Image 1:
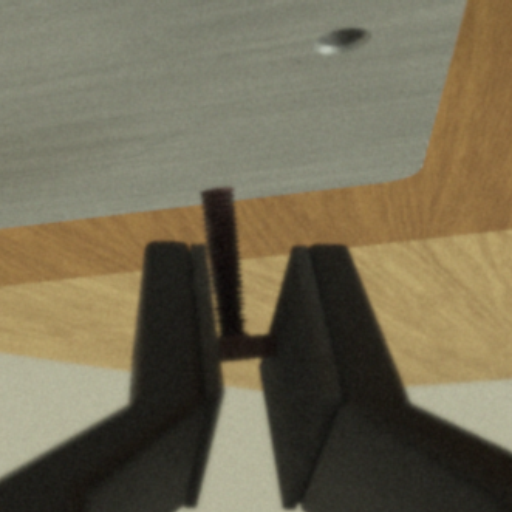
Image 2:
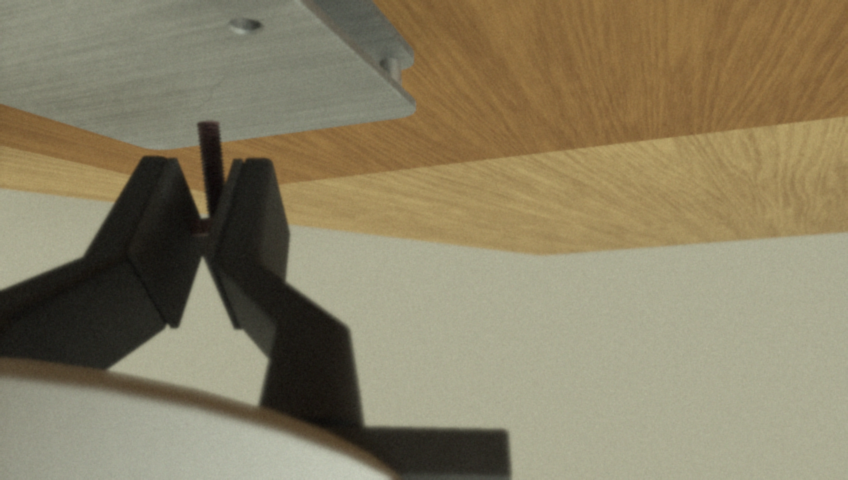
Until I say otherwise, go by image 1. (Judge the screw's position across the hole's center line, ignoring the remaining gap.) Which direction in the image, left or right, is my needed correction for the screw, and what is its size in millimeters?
Right, 14 mm
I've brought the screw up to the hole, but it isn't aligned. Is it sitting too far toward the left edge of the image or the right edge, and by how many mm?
The left edge, 14 mm
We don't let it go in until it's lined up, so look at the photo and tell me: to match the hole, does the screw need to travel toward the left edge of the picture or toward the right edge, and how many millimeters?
Toward the right edge, 14 mm
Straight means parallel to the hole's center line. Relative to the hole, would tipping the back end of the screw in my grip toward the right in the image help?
No
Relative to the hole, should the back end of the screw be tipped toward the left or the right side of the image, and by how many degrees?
Toward the left side, 2.2 degrees
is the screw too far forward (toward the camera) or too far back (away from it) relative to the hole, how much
too far back, 10 mm
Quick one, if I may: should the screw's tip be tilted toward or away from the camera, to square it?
Away
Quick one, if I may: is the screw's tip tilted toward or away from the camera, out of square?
Toward
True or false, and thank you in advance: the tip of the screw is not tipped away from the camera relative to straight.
True
